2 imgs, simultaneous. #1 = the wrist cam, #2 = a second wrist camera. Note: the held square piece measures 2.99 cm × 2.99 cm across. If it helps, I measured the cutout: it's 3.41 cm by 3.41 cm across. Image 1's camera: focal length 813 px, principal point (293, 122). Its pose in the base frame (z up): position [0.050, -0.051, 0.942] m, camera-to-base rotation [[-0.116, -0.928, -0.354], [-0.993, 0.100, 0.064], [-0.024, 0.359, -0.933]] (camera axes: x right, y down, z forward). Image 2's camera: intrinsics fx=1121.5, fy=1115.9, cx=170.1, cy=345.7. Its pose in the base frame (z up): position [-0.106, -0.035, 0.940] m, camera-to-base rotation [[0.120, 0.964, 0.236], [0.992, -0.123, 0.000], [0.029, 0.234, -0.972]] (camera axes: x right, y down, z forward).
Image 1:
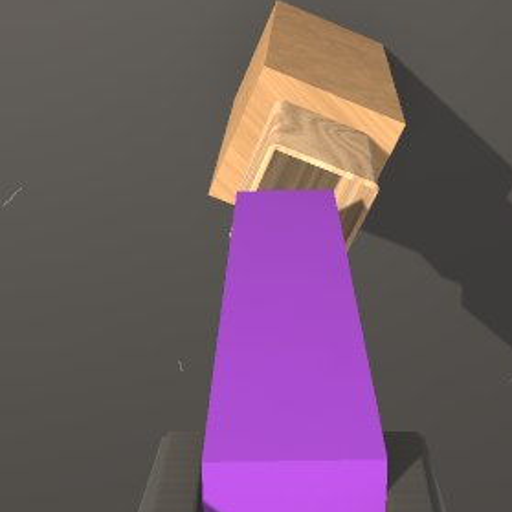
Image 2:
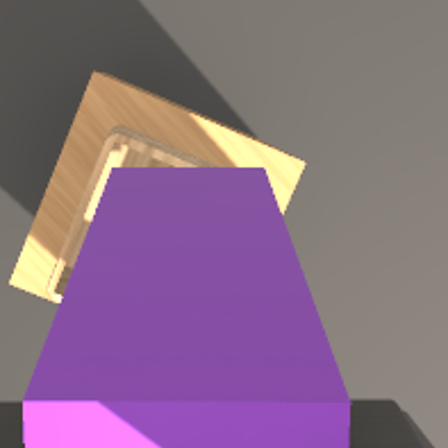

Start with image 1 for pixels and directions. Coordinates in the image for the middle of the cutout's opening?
(303, 213)

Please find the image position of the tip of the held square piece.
(285, 235)

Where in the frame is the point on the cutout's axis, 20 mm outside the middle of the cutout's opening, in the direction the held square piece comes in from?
(302, 244)

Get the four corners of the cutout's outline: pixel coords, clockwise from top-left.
(275, 149), (374, 188), (330, 273), (234, 236)

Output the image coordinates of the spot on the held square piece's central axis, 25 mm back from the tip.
(286, 270)

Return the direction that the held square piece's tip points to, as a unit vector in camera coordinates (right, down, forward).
[-0.02, -0.27, 0.96]

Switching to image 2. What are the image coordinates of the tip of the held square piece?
(188, 241)

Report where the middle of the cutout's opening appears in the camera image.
(159, 249)

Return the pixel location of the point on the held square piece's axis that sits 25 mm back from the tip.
(187, 274)

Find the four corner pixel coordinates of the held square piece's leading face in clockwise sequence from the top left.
(111, 167), (264, 167), (261, 312), (114, 312)

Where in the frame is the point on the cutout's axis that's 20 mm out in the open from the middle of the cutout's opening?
(161, 265)

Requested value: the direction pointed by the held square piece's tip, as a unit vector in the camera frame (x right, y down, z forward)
[0.02, -0.32, 0.95]

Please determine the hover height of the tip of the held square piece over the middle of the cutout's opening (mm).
9.2

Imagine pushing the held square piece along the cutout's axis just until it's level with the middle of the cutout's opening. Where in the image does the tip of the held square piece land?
(186, 235)

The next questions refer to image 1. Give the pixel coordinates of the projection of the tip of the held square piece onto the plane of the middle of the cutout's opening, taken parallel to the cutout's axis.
(286, 221)

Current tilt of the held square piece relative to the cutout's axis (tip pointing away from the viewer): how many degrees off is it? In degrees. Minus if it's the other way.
5

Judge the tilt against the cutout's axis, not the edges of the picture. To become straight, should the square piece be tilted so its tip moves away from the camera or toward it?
It should be tilted so its tip moves toward the camera.

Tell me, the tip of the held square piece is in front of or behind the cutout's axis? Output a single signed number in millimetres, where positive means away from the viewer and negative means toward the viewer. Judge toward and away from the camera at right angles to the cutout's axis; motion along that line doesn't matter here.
3.2

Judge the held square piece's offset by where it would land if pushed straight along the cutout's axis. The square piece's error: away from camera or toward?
Away from the camera.

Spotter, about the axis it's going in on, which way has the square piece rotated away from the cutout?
Counterclockwise
